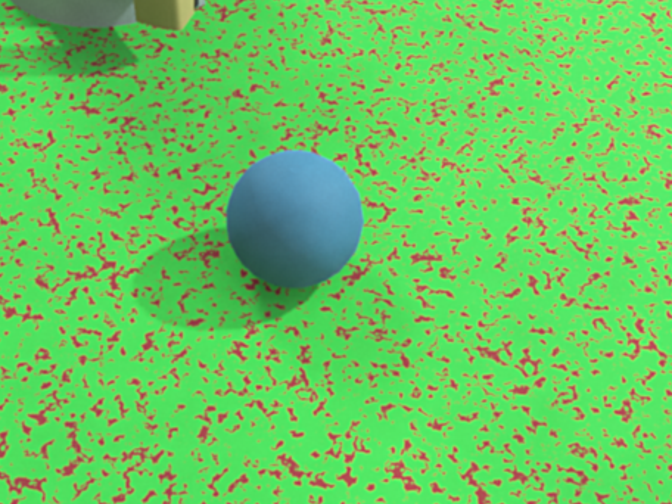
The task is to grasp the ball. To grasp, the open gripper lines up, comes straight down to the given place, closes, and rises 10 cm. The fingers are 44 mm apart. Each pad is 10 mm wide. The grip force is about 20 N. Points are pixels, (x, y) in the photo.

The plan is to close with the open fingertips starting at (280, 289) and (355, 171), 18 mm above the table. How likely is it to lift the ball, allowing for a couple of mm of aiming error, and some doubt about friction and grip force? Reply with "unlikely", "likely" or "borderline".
likely
